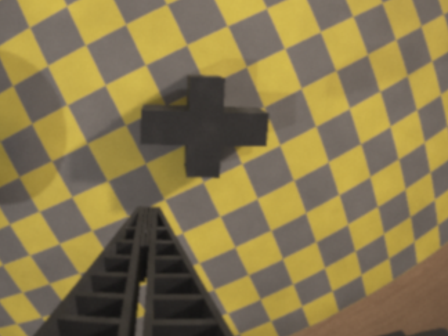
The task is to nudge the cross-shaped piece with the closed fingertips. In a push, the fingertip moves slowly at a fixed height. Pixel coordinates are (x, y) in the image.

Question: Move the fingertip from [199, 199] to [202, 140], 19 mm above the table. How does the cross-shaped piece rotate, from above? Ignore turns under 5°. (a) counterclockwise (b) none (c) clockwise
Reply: b
